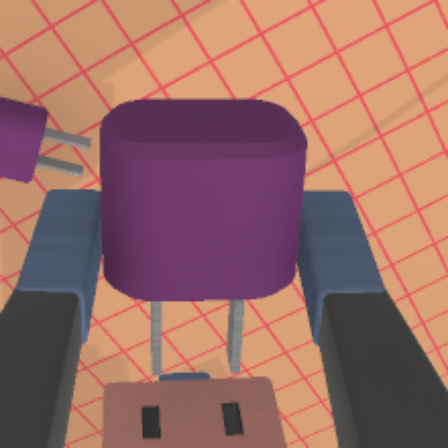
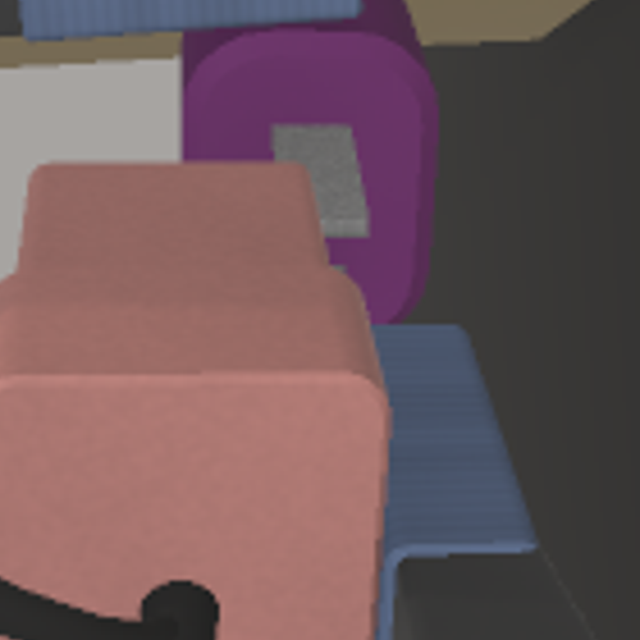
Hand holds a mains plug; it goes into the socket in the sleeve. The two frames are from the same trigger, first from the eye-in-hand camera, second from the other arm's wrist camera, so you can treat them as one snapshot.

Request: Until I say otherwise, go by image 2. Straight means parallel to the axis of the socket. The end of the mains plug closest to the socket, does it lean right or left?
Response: It leans left.

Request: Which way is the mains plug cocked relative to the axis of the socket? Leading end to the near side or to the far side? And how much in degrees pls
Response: 1 degree to the far side

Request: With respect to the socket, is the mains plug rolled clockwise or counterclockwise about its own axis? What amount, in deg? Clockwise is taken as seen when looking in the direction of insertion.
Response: 0 degrees

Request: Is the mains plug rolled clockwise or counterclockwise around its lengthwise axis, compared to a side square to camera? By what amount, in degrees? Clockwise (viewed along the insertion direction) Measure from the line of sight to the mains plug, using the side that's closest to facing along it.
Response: 9 degrees counterclockwise

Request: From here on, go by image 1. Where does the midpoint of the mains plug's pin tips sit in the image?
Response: (194, 364)

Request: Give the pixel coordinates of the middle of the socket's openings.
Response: (191, 420)

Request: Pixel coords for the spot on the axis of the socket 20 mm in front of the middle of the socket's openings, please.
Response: (193, 318)

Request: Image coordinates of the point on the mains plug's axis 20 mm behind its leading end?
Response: (198, 260)

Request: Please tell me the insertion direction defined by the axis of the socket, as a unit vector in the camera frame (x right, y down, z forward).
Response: [0.00, 0.92, 0.40]

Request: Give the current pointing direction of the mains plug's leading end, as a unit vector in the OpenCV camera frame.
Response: [-0.01, 0.93, 0.37]

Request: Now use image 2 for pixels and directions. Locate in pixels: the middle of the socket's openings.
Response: (170, 338)

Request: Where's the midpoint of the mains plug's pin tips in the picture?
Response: (322, 308)

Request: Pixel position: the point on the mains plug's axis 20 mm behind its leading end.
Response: (307, 195)

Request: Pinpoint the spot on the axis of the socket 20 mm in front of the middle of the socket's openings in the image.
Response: (166, 225)

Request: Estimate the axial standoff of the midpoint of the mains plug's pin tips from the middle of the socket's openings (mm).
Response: 2.2

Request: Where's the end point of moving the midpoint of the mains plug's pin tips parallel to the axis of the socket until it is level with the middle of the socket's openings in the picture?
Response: (324, 322)

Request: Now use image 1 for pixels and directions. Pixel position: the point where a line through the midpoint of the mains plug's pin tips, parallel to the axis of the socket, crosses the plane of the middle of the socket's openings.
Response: (194, 374)
